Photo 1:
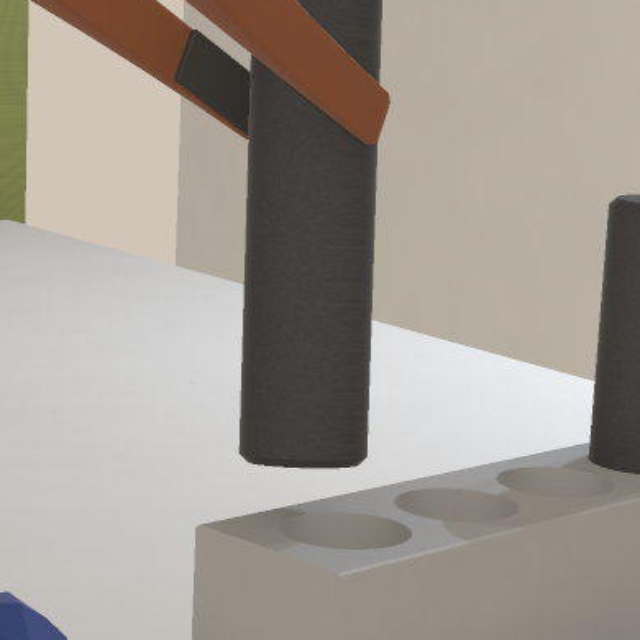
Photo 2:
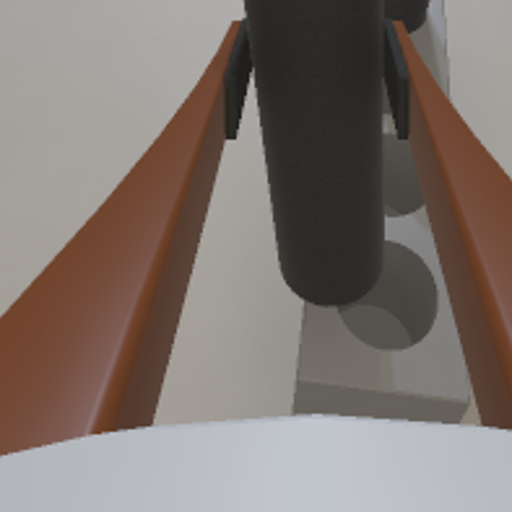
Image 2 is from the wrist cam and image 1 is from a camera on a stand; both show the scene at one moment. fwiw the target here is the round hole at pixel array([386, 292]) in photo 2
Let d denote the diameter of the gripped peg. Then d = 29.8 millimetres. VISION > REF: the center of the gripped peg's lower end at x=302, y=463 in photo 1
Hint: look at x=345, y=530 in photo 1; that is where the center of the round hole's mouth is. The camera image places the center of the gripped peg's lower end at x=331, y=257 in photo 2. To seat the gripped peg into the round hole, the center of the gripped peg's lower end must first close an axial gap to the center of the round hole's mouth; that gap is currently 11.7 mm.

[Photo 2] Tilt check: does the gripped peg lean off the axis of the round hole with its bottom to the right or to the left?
Right

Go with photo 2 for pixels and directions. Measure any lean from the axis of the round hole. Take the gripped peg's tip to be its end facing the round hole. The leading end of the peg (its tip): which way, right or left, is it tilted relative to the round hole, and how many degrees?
Right, 8°

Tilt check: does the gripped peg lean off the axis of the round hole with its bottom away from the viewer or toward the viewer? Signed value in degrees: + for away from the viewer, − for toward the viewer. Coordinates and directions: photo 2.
-5

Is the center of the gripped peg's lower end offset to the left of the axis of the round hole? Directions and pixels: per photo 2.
Yes

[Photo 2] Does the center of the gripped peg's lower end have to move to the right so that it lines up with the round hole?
Yes

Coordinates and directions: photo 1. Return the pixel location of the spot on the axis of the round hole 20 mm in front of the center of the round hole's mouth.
x=349, y=444

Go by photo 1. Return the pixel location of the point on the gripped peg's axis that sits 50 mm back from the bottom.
x=309, y=247

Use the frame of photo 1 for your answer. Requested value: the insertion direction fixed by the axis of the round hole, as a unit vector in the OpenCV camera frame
[-0.05, 0.98, 0.21]

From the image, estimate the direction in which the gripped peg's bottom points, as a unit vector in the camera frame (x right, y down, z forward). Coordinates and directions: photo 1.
[-0.03, 1.00, 0.06]

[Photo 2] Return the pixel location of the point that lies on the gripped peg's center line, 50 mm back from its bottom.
x=323, y=138

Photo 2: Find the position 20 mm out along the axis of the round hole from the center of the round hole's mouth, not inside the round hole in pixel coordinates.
x=395, y=259

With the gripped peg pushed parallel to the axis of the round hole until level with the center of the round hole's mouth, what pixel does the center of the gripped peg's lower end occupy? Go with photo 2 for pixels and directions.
x=328, y=276

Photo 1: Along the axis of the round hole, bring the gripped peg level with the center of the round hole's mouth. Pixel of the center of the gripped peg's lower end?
x=300, y=511

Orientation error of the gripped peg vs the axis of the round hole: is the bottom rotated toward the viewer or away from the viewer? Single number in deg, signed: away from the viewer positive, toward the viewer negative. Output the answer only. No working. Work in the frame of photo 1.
-9

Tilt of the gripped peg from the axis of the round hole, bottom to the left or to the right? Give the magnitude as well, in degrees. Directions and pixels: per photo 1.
Right, 1 degree
